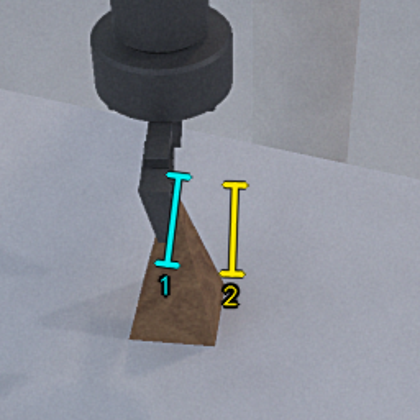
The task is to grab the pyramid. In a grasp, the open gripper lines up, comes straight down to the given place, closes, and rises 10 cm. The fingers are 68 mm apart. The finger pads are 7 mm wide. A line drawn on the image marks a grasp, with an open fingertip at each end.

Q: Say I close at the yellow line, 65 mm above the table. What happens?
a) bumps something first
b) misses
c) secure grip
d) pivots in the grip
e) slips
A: b
